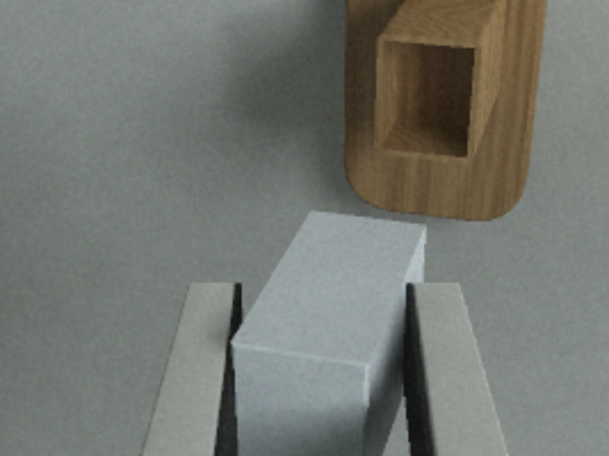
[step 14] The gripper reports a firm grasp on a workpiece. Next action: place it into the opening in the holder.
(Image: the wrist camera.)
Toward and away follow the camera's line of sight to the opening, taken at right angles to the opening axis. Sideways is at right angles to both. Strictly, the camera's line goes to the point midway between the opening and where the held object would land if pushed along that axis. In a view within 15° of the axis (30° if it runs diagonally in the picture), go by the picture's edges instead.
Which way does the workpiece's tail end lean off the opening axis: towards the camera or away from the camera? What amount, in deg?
0°

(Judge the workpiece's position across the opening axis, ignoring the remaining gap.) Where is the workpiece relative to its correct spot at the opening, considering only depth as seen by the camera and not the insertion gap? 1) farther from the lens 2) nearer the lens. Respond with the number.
1

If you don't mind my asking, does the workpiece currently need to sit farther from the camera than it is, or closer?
closer
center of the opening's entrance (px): [426, 100]
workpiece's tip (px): [366, 281]
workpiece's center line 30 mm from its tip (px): [310, 403]
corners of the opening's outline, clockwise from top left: [384, 40], [475, 48], [466, 158], [380, 148]
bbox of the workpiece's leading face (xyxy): [311, 209, 426, 350]
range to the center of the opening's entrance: 21.7 cm
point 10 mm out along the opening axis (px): [416, 120]
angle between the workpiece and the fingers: 15°
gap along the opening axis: 63.4 mm
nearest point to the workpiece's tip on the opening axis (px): [343, 260]
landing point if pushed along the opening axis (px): [443, 116]
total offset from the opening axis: 4.5 mm
